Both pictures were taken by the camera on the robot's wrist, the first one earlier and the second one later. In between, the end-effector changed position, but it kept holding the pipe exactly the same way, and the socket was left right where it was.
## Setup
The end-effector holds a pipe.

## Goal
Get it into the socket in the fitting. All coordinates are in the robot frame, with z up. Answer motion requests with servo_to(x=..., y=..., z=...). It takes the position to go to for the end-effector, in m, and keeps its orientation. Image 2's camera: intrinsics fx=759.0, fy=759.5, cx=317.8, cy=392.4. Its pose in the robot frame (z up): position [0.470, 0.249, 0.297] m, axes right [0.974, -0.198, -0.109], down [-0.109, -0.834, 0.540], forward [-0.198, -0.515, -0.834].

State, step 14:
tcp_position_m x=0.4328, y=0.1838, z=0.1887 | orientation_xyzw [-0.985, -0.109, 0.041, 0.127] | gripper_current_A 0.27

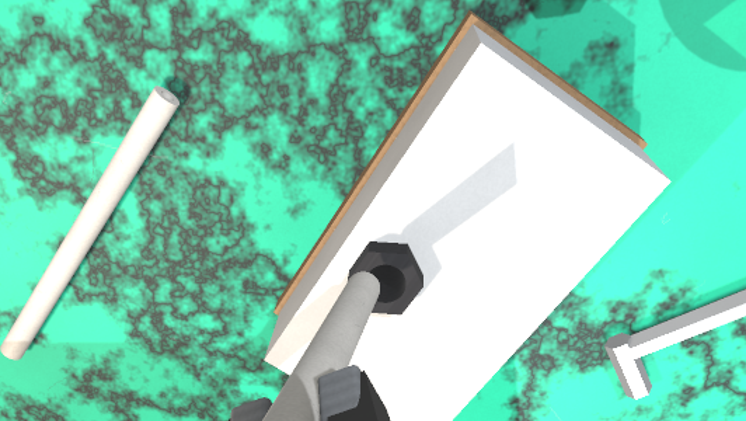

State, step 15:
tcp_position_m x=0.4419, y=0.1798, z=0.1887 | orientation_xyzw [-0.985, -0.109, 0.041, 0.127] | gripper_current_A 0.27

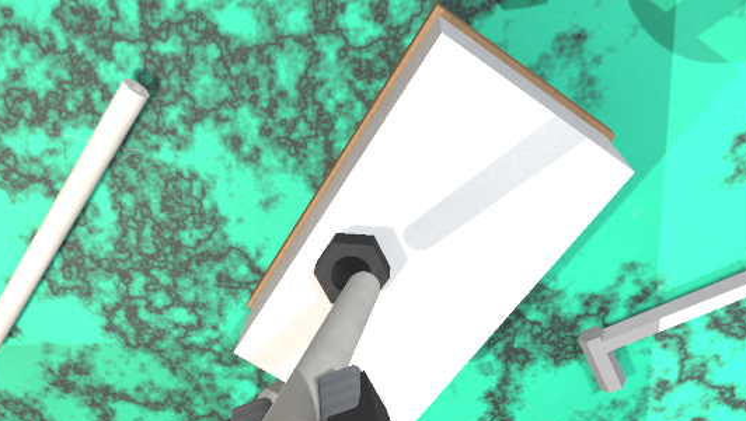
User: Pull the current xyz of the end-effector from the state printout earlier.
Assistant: x=0.4419, y=0.1798, z=0.1887

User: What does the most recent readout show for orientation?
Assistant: [-0.985, -0.109, 0.041, 0.127]

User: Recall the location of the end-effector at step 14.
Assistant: x=0.4328, y=0.1838, z=0.1887
